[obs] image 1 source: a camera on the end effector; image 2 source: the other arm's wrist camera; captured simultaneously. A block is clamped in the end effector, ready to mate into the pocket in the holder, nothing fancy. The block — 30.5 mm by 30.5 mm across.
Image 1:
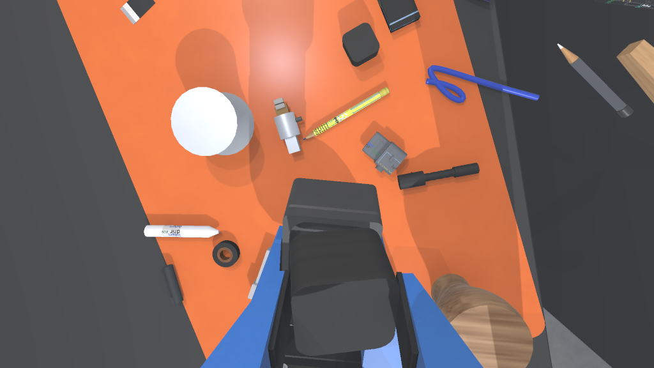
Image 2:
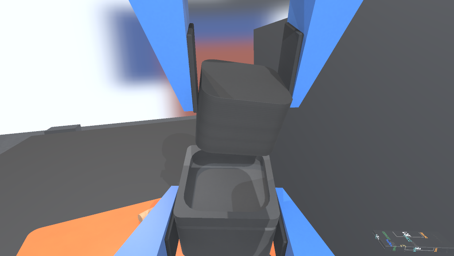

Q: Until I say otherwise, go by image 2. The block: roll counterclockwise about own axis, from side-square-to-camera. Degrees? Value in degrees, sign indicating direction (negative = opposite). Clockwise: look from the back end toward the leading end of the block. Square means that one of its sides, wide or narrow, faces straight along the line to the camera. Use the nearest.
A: 14

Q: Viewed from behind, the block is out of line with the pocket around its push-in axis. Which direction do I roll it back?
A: Clockwise

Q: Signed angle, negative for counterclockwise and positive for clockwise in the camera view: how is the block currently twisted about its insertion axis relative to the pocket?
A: -6°

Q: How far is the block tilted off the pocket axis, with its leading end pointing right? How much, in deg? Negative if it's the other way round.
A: -9

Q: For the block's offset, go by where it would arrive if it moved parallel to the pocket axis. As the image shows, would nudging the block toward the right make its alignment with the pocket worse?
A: Yes

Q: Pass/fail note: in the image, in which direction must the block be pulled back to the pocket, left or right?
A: Left

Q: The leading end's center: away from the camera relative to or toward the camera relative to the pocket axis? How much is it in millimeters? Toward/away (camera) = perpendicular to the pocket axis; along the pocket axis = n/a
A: Away, 11 mm

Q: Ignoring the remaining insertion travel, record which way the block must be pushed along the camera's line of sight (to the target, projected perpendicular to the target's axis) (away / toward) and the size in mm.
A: Toward, 11 mm
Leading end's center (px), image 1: (335, 264)
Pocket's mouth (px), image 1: (329, 257)
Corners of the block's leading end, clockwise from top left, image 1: (288, 233), (381, 226), (376, 291), (294, 299)
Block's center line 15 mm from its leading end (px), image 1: (342, 298)
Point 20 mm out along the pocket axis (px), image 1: (327, 295)
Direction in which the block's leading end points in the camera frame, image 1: [-0.11, -0.49, 0.86]
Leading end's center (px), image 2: (232, 129)
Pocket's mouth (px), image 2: (227, 176)
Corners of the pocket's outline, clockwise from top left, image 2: (192, 148), (262, 149), (272, 212), (180, 210)
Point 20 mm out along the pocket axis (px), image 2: (227, 139)
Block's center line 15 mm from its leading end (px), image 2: (239, 97)
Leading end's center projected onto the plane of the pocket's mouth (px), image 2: (231, 157)
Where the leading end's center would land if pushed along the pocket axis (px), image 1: (336, 235)

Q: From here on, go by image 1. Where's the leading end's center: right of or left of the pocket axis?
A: Right

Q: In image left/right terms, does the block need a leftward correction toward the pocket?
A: Yes
